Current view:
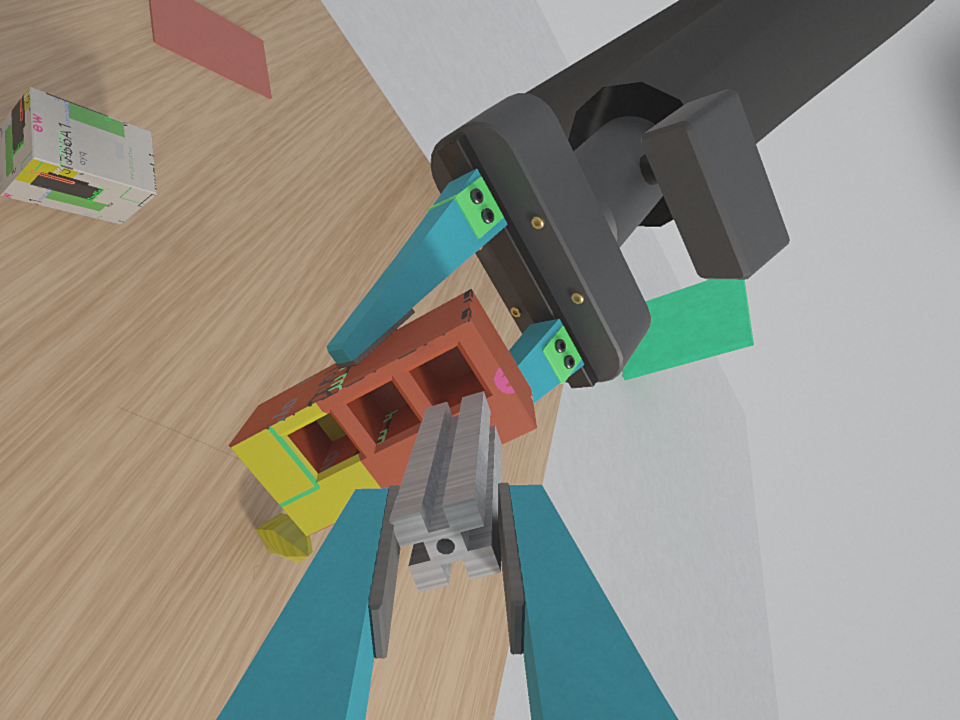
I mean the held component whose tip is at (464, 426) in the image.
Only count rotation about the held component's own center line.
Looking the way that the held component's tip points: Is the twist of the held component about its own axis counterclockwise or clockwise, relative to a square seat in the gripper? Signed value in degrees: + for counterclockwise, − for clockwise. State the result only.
17.3

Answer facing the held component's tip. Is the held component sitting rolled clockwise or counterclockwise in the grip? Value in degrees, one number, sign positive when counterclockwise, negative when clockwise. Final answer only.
-17.3

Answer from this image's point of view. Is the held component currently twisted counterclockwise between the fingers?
yes

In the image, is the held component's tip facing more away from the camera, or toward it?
away

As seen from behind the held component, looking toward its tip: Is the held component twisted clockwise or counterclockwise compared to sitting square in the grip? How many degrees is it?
counterclockwise, 17.3°
